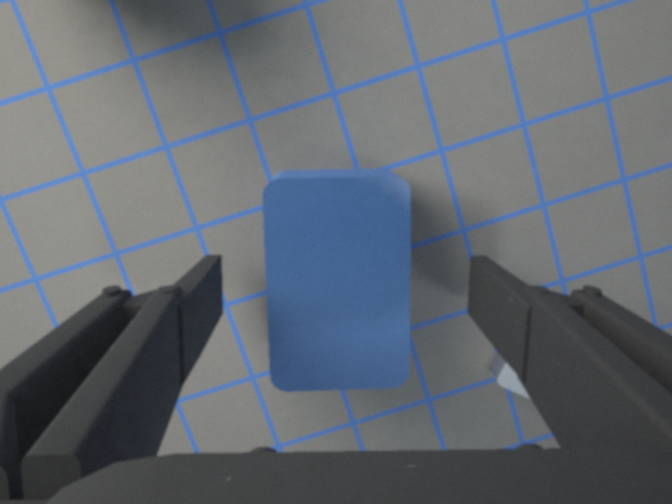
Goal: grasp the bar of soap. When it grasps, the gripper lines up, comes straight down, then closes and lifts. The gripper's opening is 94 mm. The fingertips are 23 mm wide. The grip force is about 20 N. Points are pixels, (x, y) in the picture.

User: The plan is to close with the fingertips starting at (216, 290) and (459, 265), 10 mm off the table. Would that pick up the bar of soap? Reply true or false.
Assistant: true
